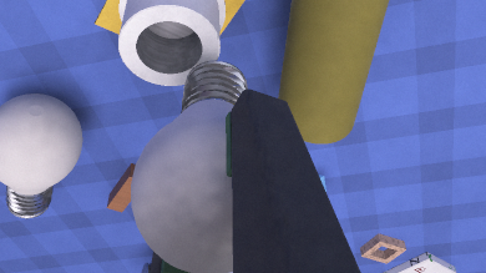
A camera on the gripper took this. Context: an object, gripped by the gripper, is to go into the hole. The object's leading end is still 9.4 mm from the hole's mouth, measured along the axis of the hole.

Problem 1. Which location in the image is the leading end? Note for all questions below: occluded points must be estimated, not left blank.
(216, 84)
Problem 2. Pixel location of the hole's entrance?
(169, 48)
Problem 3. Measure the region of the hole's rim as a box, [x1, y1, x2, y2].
[136, 21, 202, 73]
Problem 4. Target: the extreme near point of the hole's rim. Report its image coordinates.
(169, 21)
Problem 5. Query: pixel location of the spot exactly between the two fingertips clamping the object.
(215, 173)
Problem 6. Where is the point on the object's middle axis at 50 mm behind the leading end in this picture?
(206, 242)
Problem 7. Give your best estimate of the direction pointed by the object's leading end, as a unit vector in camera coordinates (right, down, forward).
[0.03, -0.55, 0.84]
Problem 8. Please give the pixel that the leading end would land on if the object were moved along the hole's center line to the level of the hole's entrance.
(215, 62)
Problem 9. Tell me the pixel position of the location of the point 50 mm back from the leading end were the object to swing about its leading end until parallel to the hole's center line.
(219, 254)
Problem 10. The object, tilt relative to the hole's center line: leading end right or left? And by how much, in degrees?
Right, 3 degrees
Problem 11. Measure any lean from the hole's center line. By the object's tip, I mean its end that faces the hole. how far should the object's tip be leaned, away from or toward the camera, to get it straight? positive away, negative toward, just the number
-4°
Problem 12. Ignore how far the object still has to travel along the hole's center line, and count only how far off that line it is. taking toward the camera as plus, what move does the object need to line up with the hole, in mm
+4 mm
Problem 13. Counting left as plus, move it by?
13 mm
